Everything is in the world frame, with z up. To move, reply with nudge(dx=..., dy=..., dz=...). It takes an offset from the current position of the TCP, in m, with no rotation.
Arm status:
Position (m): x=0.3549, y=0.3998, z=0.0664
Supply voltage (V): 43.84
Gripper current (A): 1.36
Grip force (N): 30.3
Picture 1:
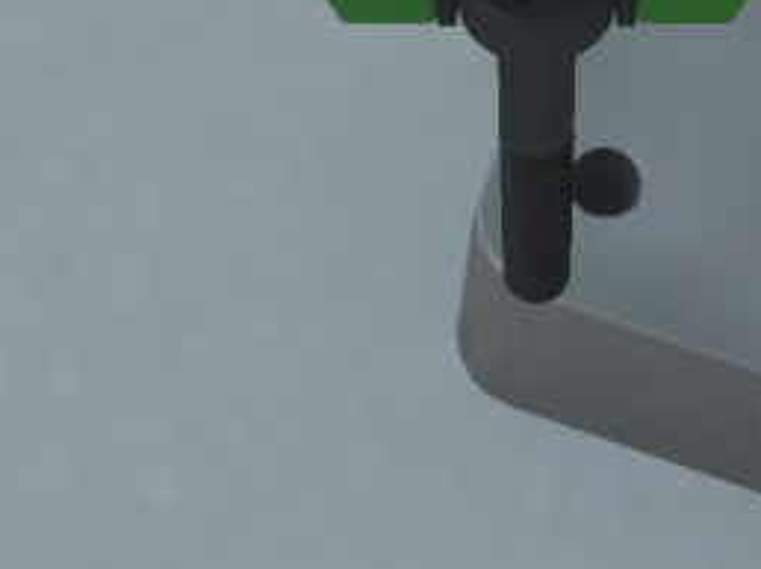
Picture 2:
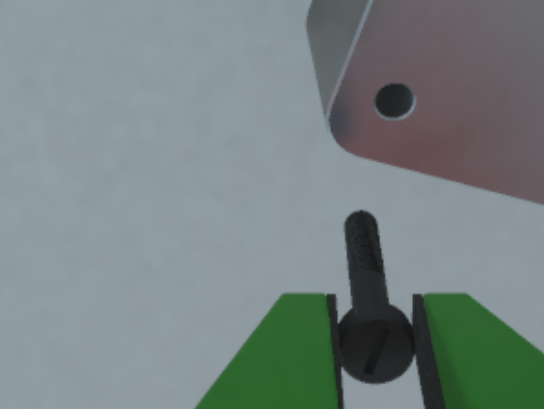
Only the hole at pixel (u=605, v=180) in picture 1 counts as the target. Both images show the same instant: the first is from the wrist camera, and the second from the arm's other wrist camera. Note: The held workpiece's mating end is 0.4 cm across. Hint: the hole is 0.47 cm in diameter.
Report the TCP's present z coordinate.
0.0664
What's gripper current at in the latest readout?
1.36 A
